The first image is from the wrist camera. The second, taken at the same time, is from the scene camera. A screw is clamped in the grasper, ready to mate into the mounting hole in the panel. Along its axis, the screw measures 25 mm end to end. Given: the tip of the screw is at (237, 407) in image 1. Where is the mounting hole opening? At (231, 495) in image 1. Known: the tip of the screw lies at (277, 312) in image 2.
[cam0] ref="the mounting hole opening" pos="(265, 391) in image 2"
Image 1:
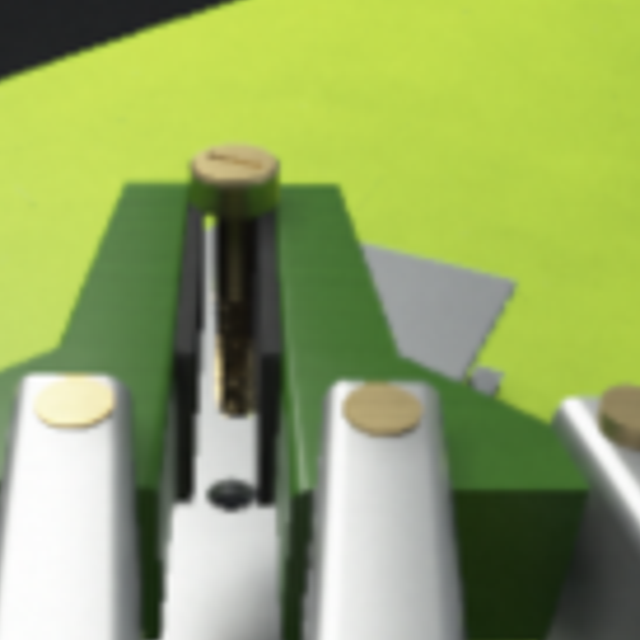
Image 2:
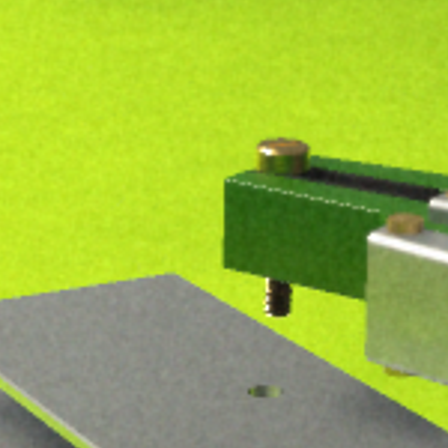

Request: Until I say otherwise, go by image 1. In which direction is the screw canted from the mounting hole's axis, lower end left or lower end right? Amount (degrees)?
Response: Right, 1 deg

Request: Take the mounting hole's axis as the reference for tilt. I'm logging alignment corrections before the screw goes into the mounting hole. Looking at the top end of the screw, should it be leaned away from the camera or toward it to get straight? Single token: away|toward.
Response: away

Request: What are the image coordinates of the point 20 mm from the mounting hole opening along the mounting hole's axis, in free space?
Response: (234, 325)

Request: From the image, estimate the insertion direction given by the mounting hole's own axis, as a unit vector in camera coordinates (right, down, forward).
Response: [-0.01, 0.88, 0.48]

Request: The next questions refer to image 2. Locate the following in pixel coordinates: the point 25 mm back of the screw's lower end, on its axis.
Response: (283, 145)

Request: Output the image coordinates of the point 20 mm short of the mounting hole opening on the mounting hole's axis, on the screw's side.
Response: (268, 258)

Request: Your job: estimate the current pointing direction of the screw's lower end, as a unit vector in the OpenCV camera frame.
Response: [-0.05, 0.97, 0.24]

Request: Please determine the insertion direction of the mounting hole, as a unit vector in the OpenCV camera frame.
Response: [-0.04, 0.98, 0.20]

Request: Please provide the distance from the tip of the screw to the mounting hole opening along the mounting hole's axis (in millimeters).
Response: 12.1 mm

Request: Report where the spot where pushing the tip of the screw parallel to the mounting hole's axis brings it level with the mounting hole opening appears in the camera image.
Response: (276, 392)

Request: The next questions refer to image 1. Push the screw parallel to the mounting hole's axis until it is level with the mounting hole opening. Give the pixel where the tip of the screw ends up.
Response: (235, 505)
